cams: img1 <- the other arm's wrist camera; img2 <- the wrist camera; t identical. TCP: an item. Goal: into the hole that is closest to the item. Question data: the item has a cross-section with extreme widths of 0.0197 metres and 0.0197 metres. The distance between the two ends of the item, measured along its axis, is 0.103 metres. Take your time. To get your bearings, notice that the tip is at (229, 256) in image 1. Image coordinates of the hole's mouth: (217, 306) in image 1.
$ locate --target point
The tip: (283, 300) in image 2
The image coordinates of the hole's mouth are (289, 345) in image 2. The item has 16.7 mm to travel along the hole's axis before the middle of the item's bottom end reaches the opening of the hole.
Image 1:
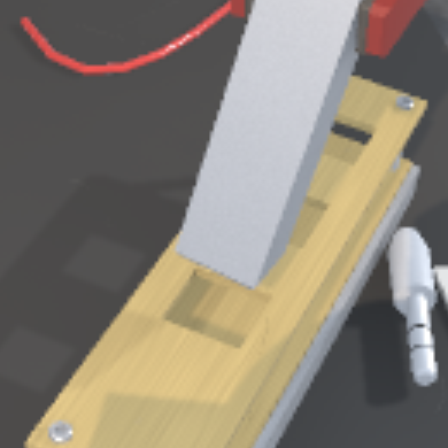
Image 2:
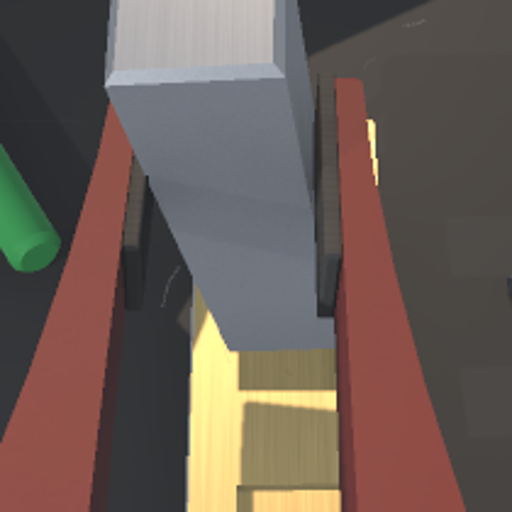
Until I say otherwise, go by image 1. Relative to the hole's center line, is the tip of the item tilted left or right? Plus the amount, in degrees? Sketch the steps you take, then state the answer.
Tip at (229, 256)
50 mm back along its center line: (296, 61)
If it were straight, that would be at (254, 74)
The difference has a component of 41.3 px right
At about 4.93 px/mm, that's 41.3 / 4.93 = 8.4 mm
Its upper end leans asin(8.4 / 50) = 10° that way, so its tip points left
Answer: Left, 10°
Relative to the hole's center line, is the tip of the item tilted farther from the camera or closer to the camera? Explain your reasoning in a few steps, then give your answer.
If it were straight, the item would be seen about 48° from end-on
It's seen about 59° from end-on
Its upper end leans 59 - 48 = 11° farther from the camera, so its tip points closer to the camera
Answer: Closer
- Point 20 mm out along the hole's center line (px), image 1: (226, 244)
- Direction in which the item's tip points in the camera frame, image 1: [-0.25, 0.72, 0.65]
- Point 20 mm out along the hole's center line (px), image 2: (290, 290)
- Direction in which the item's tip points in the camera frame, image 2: [0.05, 0.49, 0.87]
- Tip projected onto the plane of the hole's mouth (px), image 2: (283, 346)
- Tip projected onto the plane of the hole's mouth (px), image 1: (222, 308)
